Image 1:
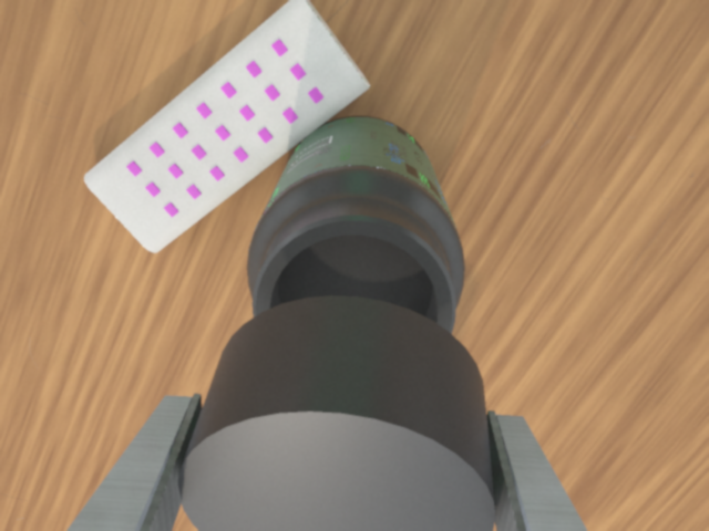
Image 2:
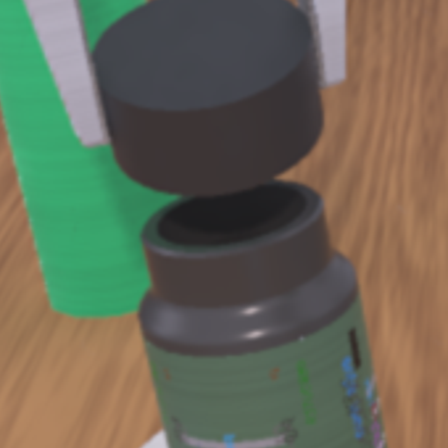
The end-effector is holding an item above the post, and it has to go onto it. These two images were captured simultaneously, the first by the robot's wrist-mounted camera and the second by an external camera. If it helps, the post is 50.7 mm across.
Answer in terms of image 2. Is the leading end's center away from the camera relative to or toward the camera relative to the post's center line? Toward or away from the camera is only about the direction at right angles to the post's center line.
toward

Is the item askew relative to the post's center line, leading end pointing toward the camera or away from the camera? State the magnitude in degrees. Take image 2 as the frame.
away, 16°

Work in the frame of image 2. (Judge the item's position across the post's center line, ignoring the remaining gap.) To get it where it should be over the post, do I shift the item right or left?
left

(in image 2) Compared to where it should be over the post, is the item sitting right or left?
right
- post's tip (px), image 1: [353, 314]
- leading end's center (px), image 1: [349, 395]
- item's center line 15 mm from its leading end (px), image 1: [341, 455]
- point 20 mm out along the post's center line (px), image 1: [351, 355]
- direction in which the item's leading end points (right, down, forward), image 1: [0.09, -0.62, 0.78]
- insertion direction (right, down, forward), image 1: [0.02, -0.38, 0.92]
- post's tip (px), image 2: [231, 214]
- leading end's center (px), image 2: [218, 130]
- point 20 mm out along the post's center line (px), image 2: [218, 146]
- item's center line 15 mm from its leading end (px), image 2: [209, 84]
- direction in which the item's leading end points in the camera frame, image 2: [0.07, 0.78, 0.62]
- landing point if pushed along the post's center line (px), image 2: [237, 221]
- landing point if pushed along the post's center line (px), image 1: [352, 335]

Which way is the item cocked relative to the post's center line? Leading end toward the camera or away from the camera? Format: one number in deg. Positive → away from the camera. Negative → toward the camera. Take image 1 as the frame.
-16

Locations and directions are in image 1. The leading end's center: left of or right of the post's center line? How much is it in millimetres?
left, 0.2 mm
